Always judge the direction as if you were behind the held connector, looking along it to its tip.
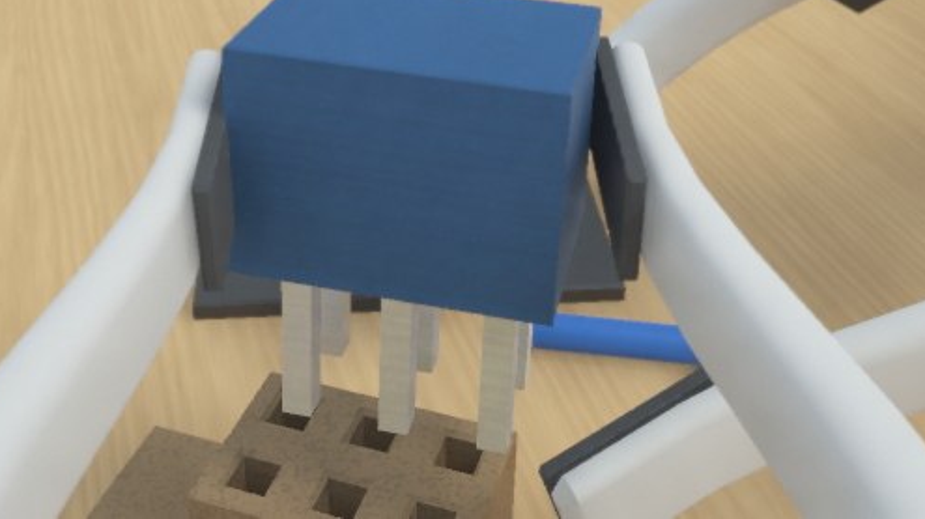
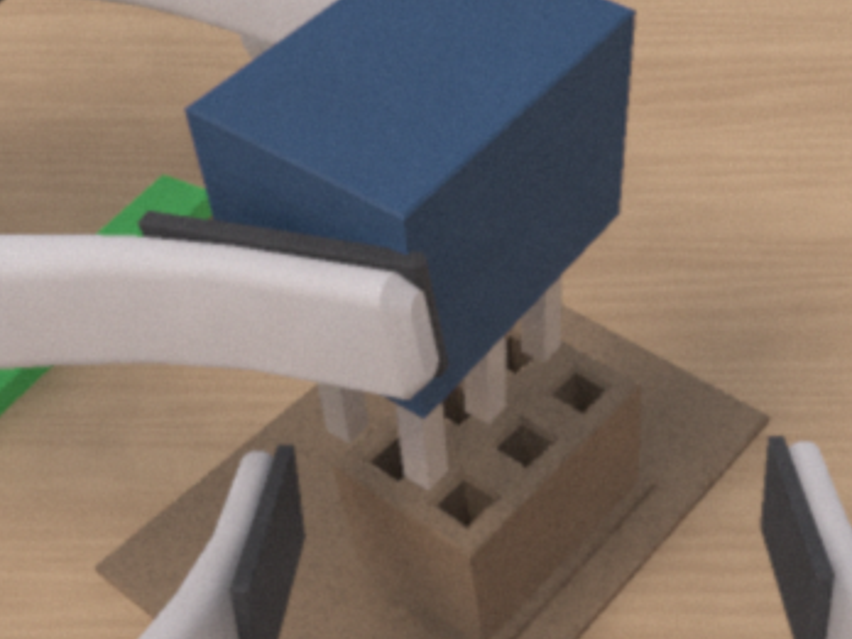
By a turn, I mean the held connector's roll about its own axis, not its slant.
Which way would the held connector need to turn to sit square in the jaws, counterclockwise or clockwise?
Counterclockwise
